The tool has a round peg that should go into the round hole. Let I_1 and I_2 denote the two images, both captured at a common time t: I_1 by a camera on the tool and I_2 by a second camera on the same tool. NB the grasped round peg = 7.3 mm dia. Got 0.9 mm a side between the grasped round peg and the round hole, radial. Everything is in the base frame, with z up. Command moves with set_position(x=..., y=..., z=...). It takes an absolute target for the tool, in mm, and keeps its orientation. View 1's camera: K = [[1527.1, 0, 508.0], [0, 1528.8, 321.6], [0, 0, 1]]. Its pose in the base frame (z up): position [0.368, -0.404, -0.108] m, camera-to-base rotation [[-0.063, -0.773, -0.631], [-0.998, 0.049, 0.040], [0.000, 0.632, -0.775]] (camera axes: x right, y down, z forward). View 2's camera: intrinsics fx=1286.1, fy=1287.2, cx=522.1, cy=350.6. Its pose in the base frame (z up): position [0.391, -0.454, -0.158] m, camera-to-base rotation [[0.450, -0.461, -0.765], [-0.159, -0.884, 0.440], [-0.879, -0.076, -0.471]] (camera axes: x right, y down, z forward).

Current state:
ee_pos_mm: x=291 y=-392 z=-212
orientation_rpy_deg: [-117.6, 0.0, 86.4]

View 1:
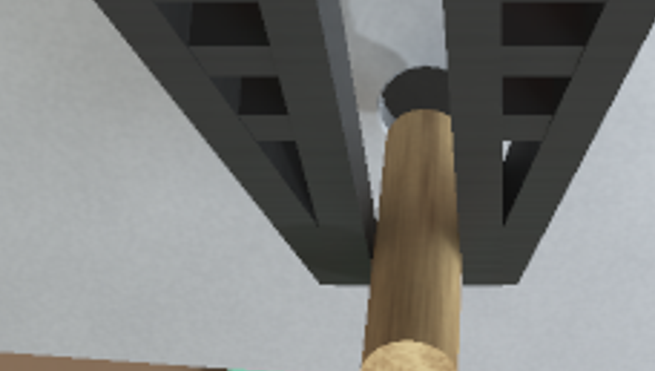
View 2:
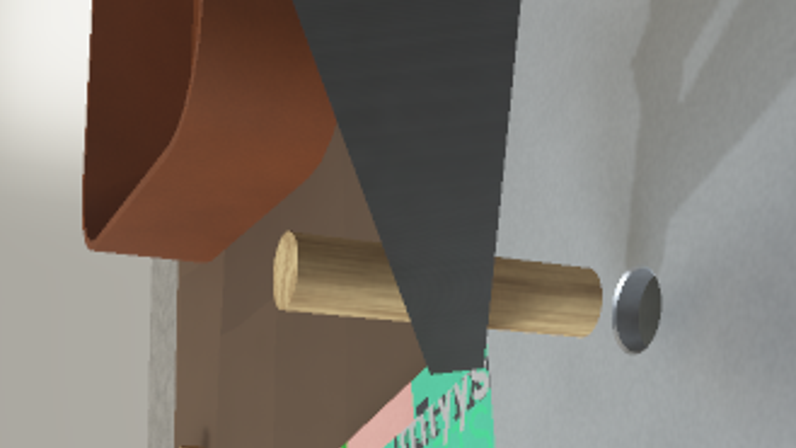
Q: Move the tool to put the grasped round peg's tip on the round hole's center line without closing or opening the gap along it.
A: set_position(x=290, y=-392, z=-212)
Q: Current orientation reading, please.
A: [-117.6, 0.0, 86.4]
